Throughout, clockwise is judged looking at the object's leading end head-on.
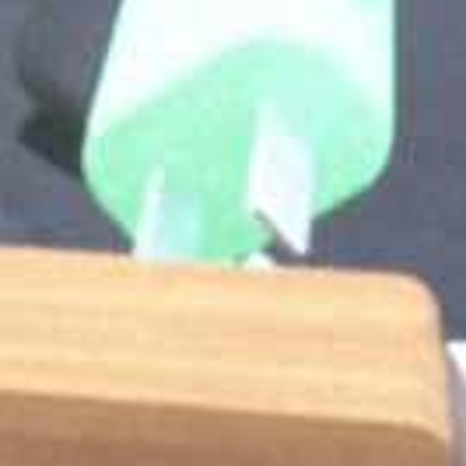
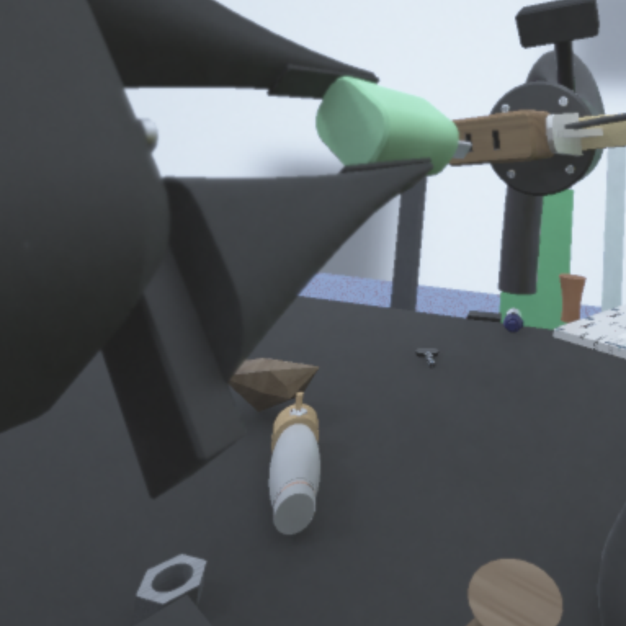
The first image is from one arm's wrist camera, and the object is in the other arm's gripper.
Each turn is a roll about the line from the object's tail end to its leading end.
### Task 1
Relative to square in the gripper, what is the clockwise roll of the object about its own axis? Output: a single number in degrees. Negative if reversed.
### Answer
17.6
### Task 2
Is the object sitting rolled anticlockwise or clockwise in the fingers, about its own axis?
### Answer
clockwise
